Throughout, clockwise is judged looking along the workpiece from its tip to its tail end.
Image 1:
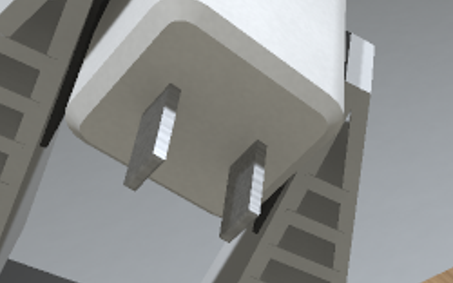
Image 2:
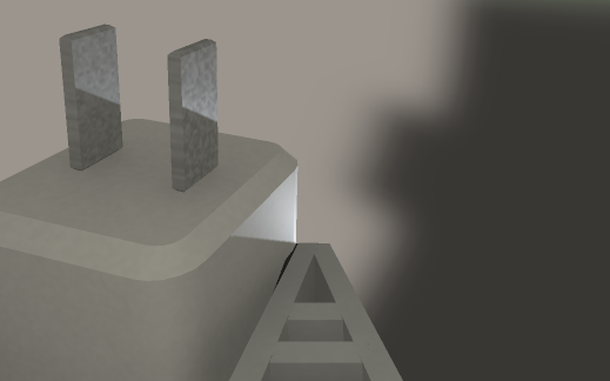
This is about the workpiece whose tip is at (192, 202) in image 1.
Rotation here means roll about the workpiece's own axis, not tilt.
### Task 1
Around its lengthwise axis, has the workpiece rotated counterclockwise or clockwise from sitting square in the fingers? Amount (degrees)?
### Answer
clockwise, 14 degrees

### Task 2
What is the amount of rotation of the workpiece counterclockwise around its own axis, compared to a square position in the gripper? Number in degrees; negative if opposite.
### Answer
-14
